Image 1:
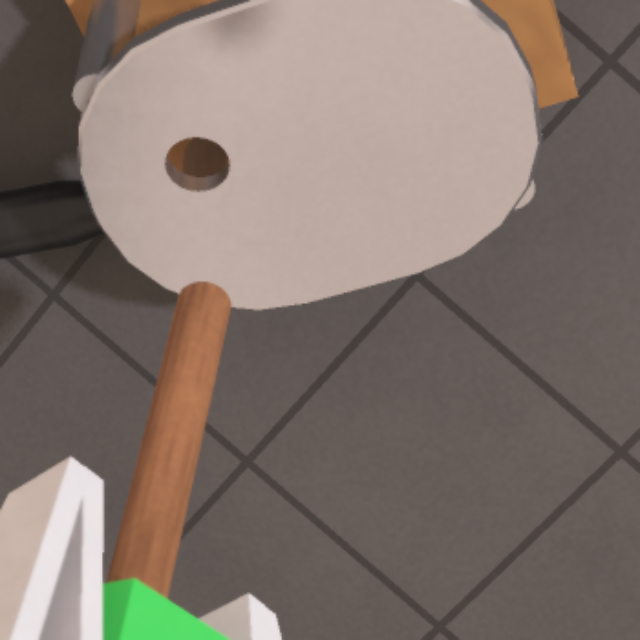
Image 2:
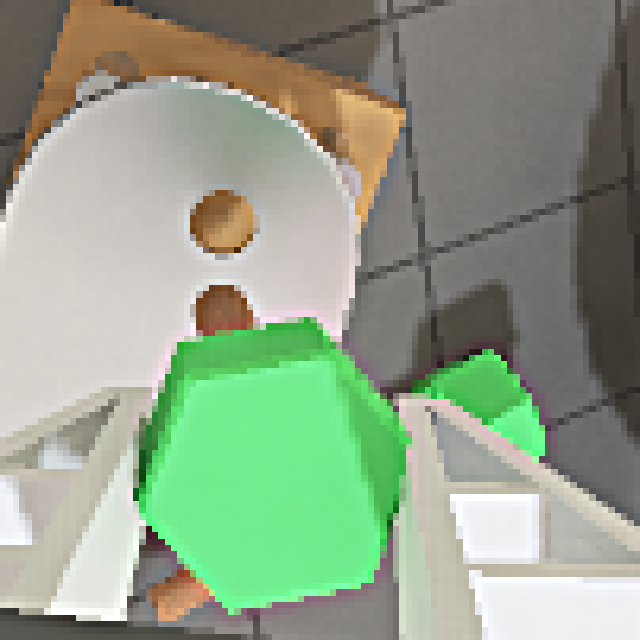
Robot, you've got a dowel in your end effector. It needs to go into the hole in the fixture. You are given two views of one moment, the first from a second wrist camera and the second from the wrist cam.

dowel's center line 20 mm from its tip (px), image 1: [169, 453]
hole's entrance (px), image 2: [223, 223]
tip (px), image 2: [221, 310]
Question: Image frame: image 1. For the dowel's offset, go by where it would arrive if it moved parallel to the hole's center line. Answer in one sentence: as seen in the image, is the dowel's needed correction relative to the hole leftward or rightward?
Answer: Its needed correction is leftward.
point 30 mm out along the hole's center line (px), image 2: [221, 293]
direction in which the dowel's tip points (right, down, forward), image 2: [-0.13, -0.22, 0.97]
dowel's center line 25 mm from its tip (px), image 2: [244, 379]
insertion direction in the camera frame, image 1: [0.10, -0.72, 0.68]
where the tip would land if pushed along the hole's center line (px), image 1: [221, 148]
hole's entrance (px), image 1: [197, 164]
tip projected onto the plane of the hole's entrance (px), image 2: [222, 255]
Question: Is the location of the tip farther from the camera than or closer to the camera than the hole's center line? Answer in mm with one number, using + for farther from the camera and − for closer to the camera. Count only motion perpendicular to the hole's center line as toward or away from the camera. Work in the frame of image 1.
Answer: -2.2
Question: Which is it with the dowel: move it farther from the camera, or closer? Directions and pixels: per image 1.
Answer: Move it farther from the camera, 2.2 mm.
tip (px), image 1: [205, 300]
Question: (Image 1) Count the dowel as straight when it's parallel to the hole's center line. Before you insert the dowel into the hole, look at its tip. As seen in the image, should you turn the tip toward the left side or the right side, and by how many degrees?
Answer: The left side, 4 degrees
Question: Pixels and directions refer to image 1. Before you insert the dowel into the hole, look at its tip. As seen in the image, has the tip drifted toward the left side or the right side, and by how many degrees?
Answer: The right side, 4 degrees
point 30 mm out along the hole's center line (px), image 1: [172, 369]
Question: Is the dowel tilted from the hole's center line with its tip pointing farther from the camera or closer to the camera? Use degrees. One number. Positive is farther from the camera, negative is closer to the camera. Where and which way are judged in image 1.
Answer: 1
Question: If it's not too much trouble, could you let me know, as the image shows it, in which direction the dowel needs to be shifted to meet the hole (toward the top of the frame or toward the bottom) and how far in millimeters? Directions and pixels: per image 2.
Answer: Toward the top of the frame, 3.1 mm
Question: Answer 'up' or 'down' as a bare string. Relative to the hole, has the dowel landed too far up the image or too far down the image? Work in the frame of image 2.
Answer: down
